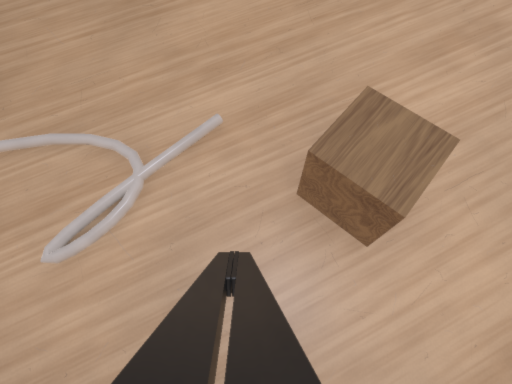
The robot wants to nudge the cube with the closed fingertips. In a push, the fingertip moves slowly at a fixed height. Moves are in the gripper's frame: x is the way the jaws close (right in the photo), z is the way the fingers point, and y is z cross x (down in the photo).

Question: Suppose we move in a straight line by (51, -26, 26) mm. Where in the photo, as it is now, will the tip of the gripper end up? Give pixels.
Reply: (350, 177)

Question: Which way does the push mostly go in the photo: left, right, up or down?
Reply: right

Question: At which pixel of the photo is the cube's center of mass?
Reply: (367, 170)

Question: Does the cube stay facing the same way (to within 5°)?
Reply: Yes

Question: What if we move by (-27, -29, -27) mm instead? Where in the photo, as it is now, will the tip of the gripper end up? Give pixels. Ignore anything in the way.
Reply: (129, 226)

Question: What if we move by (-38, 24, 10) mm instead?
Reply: (155, 292)

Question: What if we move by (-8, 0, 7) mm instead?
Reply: (218, 250)

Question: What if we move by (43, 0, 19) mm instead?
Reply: (331, 235)
